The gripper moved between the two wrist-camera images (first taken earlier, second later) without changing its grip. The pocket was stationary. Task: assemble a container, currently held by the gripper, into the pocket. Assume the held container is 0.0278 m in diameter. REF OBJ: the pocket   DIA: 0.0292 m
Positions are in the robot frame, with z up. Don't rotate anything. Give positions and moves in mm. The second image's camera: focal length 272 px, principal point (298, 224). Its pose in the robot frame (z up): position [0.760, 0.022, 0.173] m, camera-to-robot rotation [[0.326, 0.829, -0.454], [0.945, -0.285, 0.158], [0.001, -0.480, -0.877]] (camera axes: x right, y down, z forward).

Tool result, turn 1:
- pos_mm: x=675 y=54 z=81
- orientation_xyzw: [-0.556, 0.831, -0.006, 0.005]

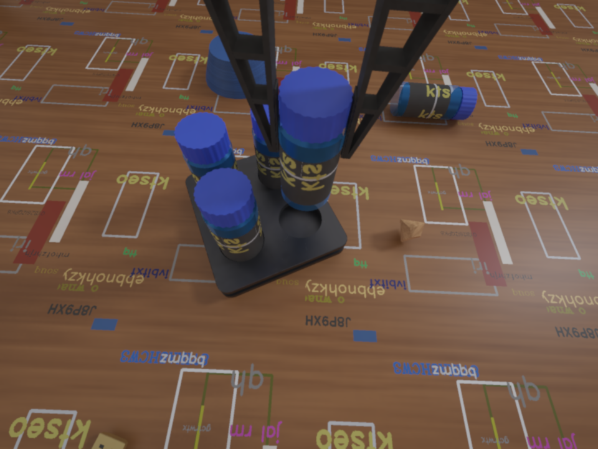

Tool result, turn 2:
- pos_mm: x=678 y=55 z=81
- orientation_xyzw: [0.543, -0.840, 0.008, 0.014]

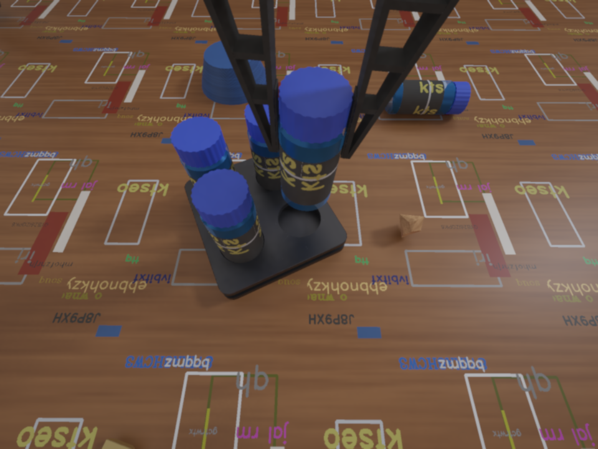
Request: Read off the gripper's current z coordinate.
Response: 81
